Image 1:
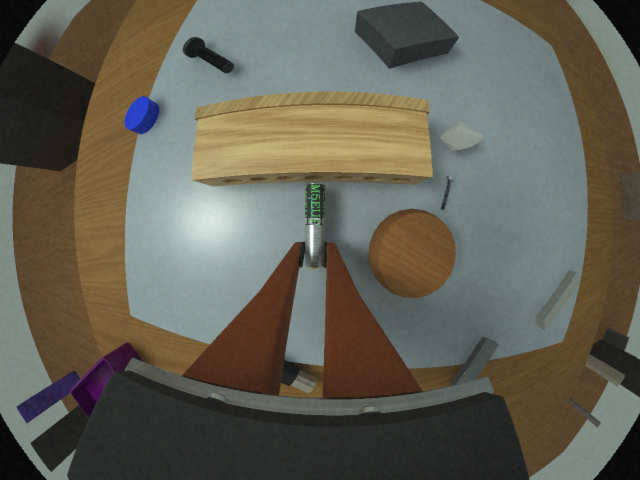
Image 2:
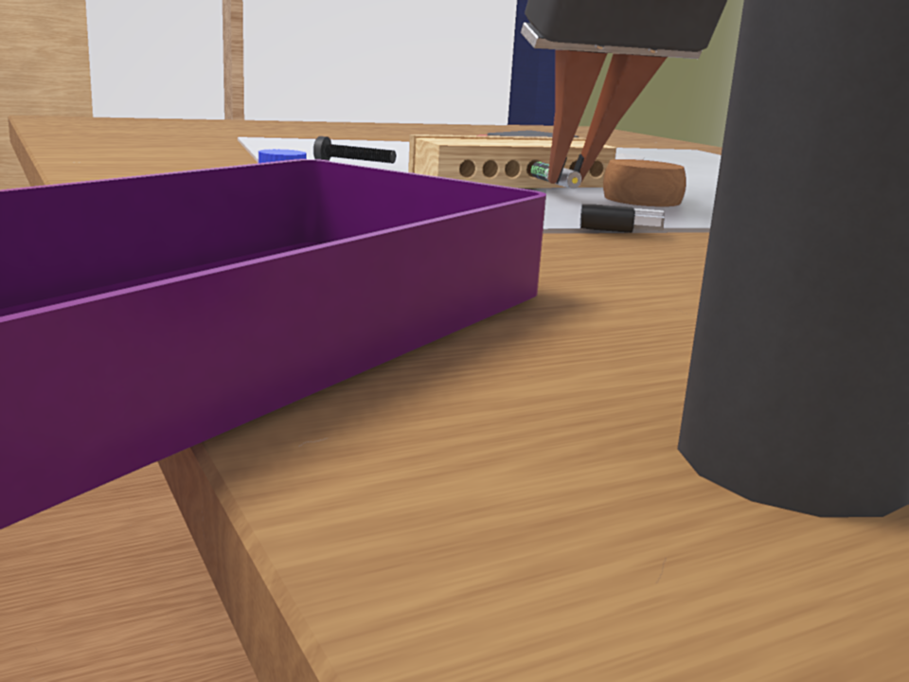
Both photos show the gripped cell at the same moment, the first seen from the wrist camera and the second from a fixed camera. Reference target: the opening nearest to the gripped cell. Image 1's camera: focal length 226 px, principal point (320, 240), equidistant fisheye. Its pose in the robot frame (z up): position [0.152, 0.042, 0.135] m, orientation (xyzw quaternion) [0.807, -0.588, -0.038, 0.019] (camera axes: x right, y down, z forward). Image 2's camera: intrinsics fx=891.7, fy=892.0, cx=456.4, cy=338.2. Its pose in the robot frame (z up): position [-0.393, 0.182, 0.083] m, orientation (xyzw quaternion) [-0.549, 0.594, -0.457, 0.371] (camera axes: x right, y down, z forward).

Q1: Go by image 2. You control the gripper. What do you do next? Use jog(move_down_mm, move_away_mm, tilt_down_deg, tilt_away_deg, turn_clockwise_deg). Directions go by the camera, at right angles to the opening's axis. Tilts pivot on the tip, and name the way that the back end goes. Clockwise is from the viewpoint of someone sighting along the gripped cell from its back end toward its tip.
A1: jog(0.0, -0.2, 0, 0, 0)
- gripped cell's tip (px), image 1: (315, 185)
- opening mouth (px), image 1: (314, 177)
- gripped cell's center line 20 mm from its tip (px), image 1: (314, 221)
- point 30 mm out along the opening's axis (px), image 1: (314, 233)
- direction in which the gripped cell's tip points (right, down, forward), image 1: [0.01, -1.00, -0.07]
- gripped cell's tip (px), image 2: (538, 169)
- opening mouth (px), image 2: (534, 169)
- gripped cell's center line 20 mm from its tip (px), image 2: (553, 174)
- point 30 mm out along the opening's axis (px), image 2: (558, 175)
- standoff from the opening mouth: 4.0 mm
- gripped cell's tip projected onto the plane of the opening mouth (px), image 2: (534, 169)
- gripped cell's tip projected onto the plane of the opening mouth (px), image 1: (315, 177)
